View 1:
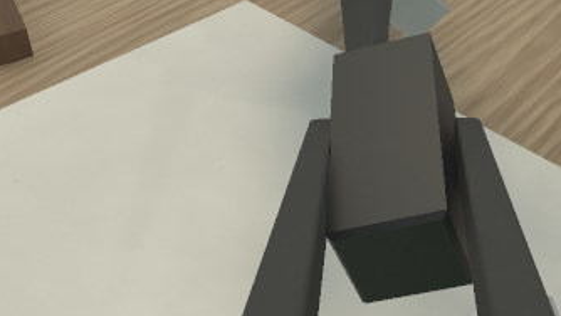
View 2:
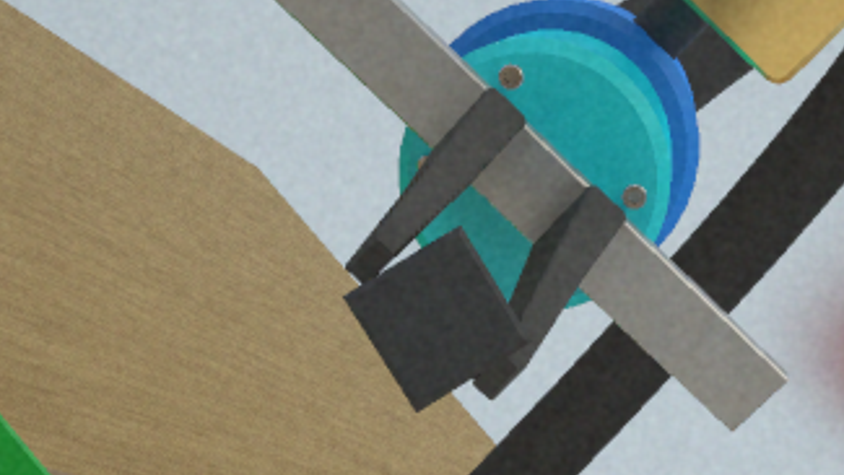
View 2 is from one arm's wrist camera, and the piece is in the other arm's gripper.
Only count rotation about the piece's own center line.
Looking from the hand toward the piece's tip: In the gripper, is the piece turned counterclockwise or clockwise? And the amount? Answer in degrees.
16° counterclockwise

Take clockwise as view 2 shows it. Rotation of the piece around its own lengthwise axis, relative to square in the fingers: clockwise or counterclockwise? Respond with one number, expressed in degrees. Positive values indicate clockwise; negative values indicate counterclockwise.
16
